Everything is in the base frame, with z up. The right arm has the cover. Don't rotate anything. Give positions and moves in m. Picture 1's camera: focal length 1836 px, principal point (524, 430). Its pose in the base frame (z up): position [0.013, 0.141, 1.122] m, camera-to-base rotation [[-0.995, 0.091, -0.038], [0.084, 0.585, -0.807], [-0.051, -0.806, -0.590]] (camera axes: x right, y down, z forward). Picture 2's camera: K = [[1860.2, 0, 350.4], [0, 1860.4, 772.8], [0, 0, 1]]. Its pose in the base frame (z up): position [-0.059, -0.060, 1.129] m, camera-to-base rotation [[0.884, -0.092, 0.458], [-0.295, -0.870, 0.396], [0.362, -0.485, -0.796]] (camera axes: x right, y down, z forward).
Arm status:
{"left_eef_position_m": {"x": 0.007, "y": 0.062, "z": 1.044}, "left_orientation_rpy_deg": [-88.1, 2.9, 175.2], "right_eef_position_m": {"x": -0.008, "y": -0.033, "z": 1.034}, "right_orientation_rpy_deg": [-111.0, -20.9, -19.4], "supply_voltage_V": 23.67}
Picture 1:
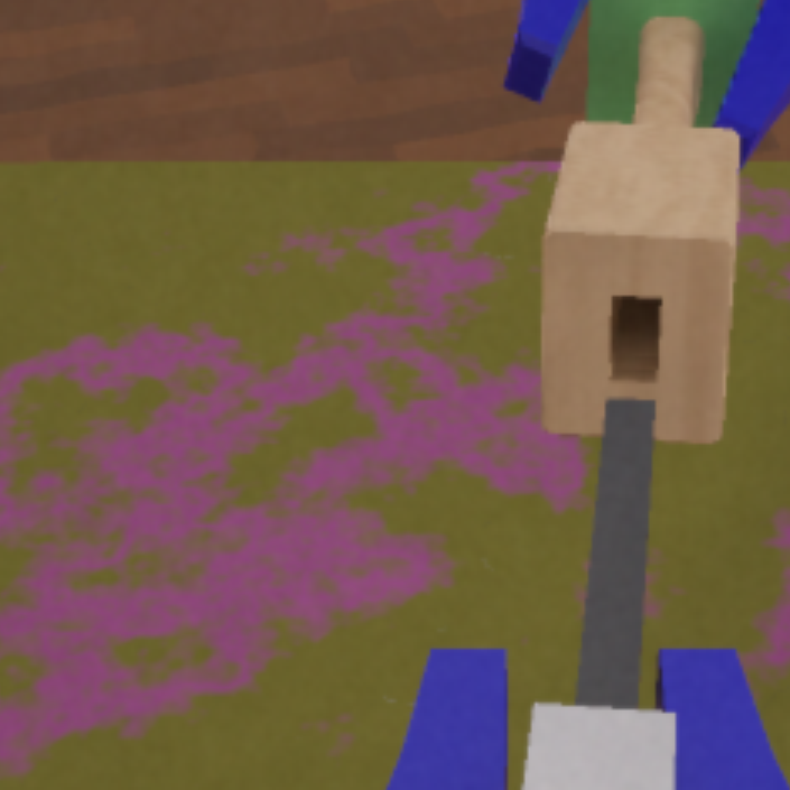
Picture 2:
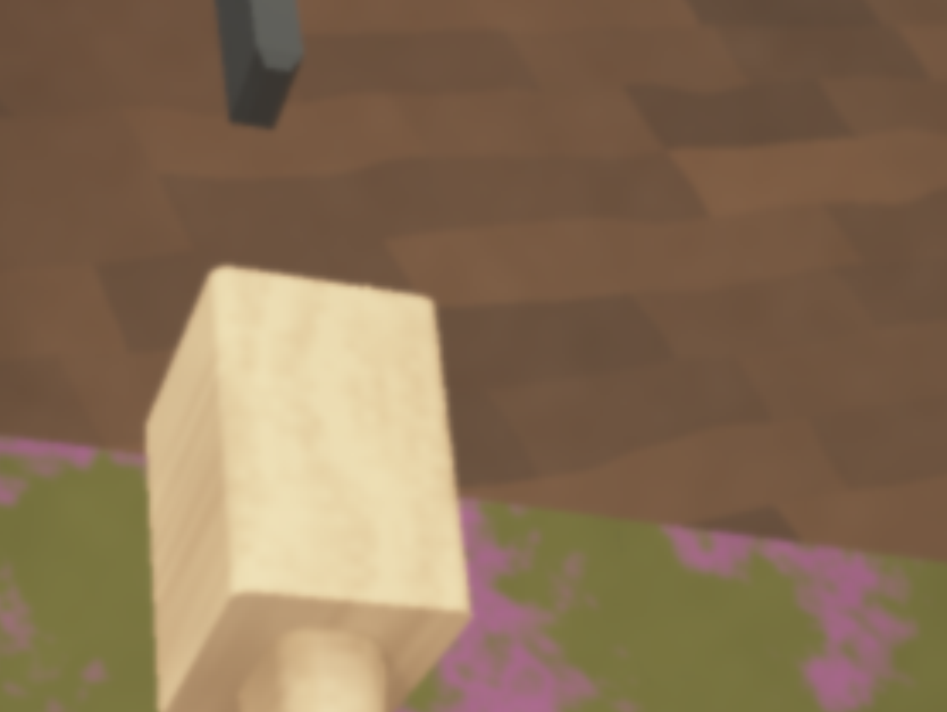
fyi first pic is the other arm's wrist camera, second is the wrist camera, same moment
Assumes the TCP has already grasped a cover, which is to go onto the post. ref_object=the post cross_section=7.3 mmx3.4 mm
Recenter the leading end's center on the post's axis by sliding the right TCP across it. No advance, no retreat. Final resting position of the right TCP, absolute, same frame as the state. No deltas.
{"x": -0.009, "y": -0.033, "z": 1.038}
